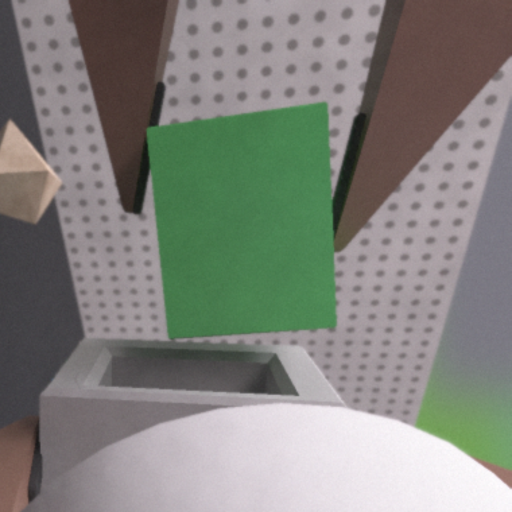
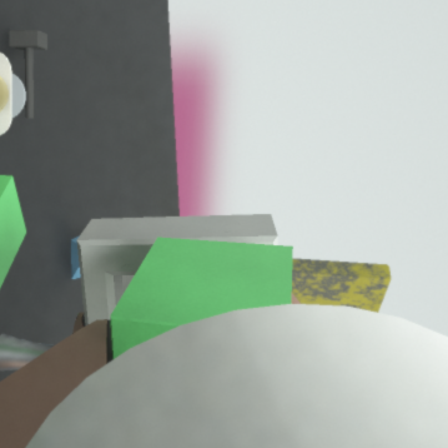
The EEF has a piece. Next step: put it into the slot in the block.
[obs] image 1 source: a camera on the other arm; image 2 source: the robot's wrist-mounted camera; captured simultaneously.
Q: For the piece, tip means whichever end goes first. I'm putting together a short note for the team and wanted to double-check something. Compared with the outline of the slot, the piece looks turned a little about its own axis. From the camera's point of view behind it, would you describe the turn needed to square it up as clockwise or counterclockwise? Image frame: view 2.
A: Counterclockwise

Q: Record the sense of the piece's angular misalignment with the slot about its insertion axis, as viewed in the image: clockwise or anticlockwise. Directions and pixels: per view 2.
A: clockwise

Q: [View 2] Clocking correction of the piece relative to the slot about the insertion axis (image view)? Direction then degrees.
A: CCW 2.8 deg

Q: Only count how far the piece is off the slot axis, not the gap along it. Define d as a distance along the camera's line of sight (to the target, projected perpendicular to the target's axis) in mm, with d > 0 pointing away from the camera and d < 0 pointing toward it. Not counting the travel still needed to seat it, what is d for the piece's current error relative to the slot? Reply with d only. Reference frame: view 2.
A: -16

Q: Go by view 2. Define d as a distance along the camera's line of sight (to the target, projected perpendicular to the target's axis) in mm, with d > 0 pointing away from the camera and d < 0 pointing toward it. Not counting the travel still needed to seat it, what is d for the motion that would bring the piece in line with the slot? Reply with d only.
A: 16

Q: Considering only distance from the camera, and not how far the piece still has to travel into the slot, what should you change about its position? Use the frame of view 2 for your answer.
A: Move it farther from the camera

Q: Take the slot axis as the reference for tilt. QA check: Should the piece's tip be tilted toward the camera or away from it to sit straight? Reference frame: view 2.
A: The tip should be tilted 3.6° away from the camera.

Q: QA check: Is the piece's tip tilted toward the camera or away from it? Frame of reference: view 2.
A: The tip is tilted 3.6° toward the camera.

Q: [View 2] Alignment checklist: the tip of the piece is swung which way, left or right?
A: right

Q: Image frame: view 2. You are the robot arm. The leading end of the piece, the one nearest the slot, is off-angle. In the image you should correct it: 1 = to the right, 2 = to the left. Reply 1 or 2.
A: 2

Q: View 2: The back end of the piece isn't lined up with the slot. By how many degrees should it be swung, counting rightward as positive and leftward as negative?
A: +6.9°

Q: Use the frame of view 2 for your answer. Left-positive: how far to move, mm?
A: 11 mm
